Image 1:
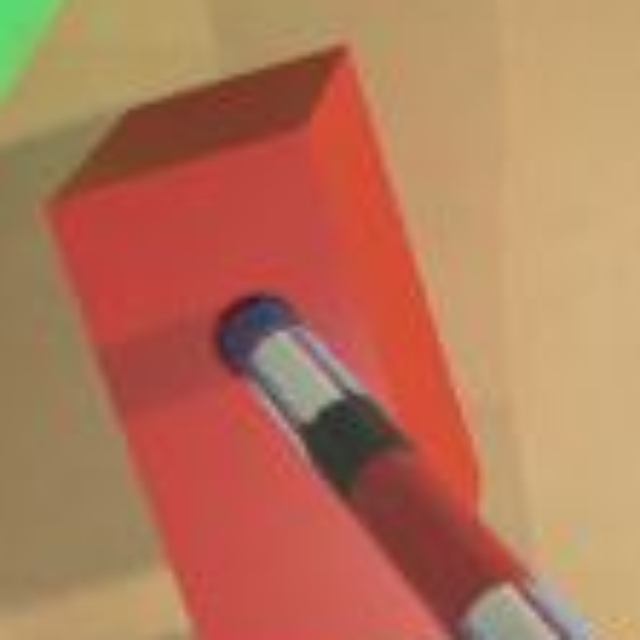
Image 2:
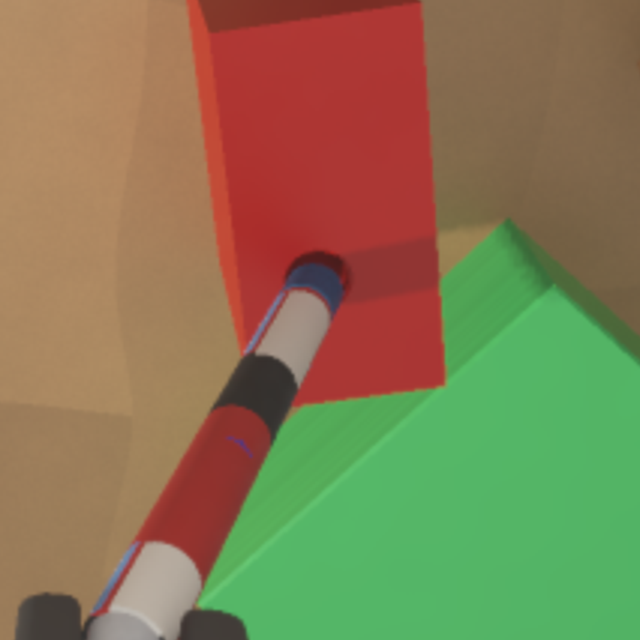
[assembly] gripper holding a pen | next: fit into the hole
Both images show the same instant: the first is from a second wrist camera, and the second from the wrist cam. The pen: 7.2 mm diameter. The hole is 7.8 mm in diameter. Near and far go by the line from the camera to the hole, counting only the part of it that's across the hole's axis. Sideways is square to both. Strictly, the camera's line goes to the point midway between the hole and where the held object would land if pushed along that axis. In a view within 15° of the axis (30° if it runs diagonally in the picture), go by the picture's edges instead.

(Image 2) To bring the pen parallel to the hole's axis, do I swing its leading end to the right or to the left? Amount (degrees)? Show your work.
Leading end at (316,287)
50 mm back along its center line: (221,464)
If it were straight, that would be at (395,508)
The difference has a component of 148.5 px to the left
At about 10.44 px/mm, that's 148.5 / 10.44 = 14.2 mm
Its rear end leans asin(14.2 / 50) = 16° that way, so its leading end points to the right
Answer: left, 16 degrees
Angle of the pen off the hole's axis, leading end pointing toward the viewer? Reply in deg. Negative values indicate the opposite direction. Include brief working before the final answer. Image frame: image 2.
Leading end at (316,287)
50 mm back along its center line: (221,464)
If it were straight, that would be at (395,508)
The difference has a component of 78.9 px toward the viewer
At about 8.87 px/mm, that's 78.9 / 8.87 = 8.9 mm
Its rear end leans asin(8.9 / 50) = 10° that way, so its leading end points away from the viewer
Answer: -10
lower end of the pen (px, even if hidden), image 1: (260,335)
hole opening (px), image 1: (258,337)
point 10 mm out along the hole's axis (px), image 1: (246,368)
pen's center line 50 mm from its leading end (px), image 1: (417,520)
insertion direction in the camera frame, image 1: [0.00, -0.40, 0.92]
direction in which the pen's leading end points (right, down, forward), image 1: [-0.33, -0.39, 0.86]
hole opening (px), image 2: (318,281)
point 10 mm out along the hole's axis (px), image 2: (331,316)
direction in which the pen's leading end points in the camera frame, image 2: [0.33, -0.30, 0.89]
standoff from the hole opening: 1.0 mm
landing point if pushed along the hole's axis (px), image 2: (314,284)
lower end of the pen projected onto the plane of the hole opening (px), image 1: (262,332)
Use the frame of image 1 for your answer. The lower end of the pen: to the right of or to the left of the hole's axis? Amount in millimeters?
right, 0.1 mm
